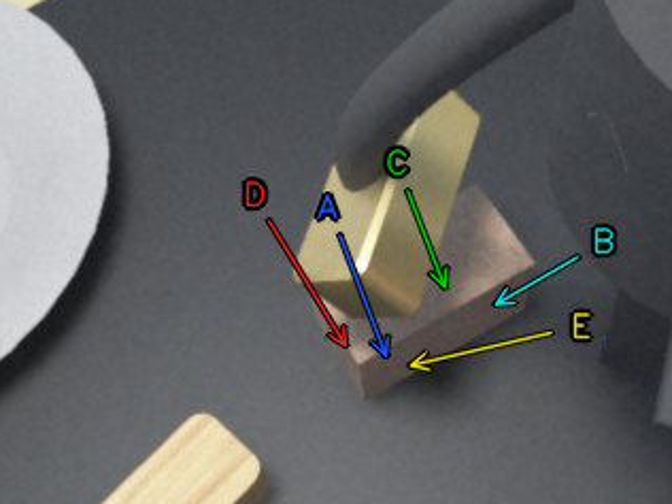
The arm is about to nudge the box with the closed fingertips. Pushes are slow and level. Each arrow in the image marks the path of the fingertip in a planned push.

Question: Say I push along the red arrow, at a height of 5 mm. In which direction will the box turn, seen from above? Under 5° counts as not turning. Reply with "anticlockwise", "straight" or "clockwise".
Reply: anticlockwise
